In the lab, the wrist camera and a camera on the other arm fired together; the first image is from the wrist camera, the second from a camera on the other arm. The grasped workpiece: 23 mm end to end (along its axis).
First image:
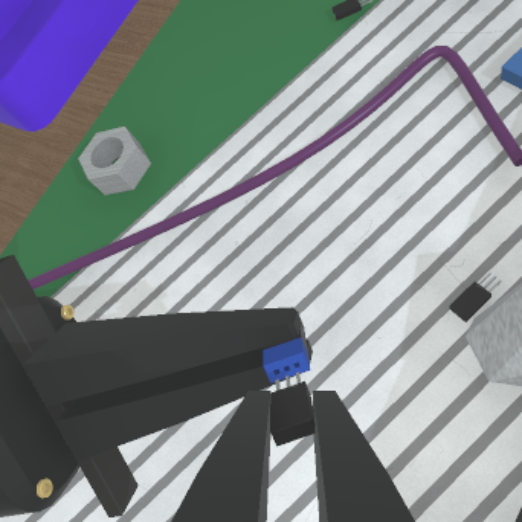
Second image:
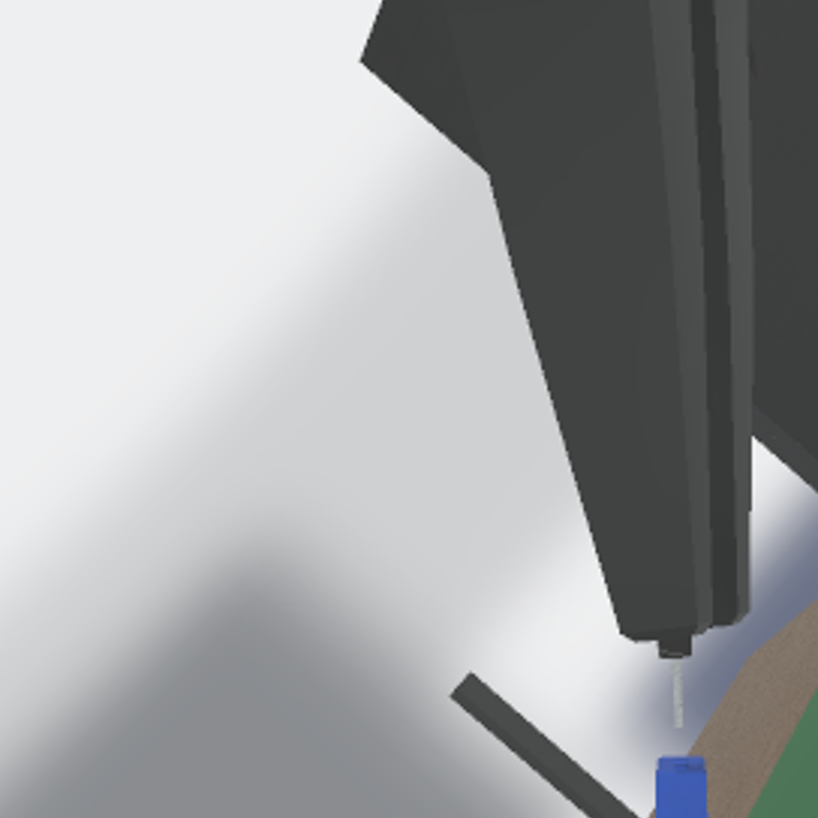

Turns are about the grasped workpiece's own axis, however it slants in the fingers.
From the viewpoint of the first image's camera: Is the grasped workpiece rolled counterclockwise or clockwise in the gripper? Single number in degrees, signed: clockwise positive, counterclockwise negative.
-19.2
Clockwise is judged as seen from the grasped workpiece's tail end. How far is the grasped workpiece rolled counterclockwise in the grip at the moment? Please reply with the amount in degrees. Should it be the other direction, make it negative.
19.2
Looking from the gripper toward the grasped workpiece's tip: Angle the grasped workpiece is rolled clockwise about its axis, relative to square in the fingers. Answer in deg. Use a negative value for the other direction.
-19.2
